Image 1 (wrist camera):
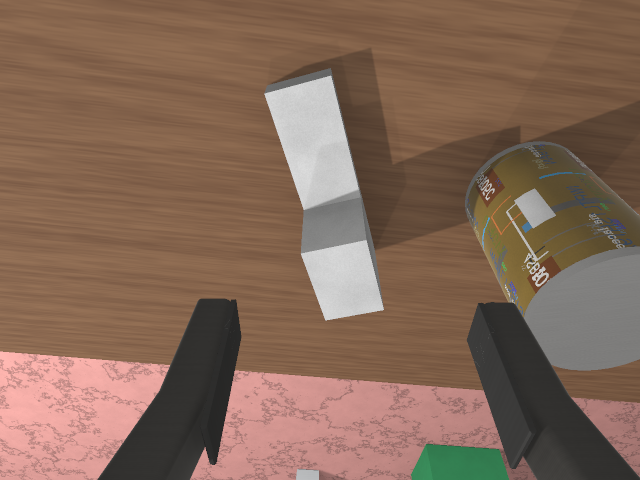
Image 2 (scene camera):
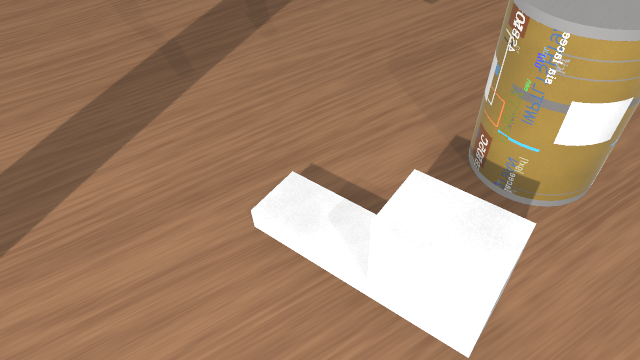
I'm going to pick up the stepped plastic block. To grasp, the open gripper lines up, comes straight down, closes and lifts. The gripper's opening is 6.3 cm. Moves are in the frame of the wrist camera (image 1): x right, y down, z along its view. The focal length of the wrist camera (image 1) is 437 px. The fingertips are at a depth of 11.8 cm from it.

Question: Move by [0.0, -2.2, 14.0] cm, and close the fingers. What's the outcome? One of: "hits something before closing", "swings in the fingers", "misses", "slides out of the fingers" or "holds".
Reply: holds

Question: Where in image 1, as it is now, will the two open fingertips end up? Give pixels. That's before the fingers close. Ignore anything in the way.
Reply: [283, 238] and [389, 239]
